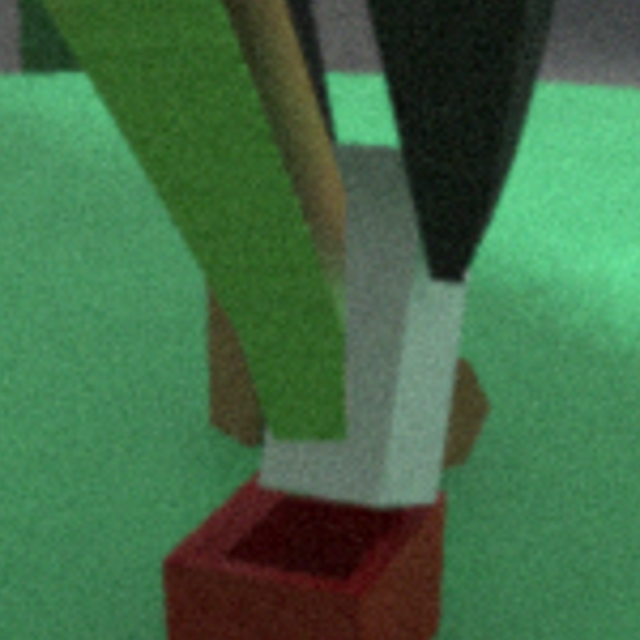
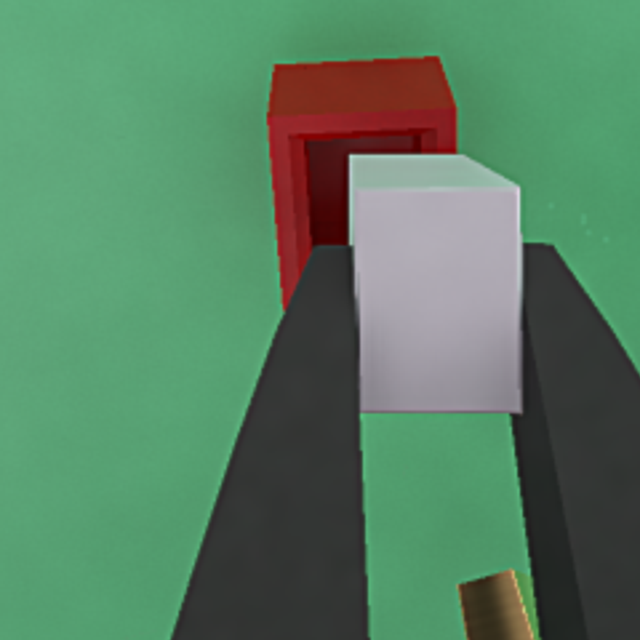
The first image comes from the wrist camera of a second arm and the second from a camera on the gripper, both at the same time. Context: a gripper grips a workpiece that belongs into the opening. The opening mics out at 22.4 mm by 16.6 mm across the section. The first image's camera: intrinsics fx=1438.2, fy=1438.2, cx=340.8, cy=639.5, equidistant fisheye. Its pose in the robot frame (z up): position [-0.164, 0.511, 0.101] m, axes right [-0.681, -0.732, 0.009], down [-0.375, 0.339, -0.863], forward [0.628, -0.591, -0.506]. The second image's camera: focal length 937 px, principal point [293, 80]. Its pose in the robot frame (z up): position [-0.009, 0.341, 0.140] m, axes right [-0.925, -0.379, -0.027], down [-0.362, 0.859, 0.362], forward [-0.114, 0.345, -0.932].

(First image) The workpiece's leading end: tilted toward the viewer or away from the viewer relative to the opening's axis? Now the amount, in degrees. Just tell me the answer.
Toward, 20°
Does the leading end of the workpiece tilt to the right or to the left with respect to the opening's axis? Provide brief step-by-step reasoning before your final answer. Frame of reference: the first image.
Leading end at [350, 495]
30 mm back along its center line: [384, 257]
If it were straight, that would be at [353, 262]
The difference has a component of 33.7 px to the right
At about 8.33 px/mm, that's 33.7 / 8.33 = 4.0 mm
Its back end leans asin(4.0 / 30) = 8° that way, so its leading end points to the left
Answer: Left
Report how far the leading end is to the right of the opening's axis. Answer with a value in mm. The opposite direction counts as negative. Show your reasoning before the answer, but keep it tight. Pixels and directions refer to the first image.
Leading end at [350, 495], opening at [310, 523]
Gap along the axis ≈ 5.0 mm
Pushed straight in, it lands at [349, 531]
Its miss has a component of 39.0 px to the right
Scale that way ≈ 7.88 px/mm
Offset = 39.0 / 7.88 = 4.9 mm
Answer: 4.9
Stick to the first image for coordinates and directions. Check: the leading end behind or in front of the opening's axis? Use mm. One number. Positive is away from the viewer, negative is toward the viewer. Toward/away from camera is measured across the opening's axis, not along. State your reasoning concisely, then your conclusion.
The first image: leading end at [350, 495], opening at [310, 523]
The second image: leading end at [405, 231], opening at [365, 214]
Let g be the gap along the axis, d the offset away from the first image's camera, and s the offset to the right in the first image
s ≈ 5.0 mm
In the first image it looks 3.5 mm out along the axis: 0.9 g + 0.43 d - 0.01 s = 3.5
In the second image it looks 2.8 mm out along the axis: 0.49 g - 0.82 d - 0.28 s = 2.8
Solving: g = 5.0 mm, d = -2.2 mm
Answer: -2.2
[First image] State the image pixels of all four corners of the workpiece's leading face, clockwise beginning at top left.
[257, 486], [325, 484], [435, 503], [378, 507]
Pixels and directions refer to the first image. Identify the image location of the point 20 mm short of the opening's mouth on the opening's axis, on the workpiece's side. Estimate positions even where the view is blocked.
[310, 376]
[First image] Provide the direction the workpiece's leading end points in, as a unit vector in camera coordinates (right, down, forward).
[-0.14, 0.97, 0.17]
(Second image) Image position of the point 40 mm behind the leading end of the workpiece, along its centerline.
[436, 295]
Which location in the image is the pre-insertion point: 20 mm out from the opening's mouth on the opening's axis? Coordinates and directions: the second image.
[372, 293]
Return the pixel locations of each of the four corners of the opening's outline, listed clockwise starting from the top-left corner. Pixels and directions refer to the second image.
[303, 146], [422, 141], [424, 278], [312, 282]
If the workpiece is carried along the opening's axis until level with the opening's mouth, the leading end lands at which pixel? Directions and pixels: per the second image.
[403, 213]
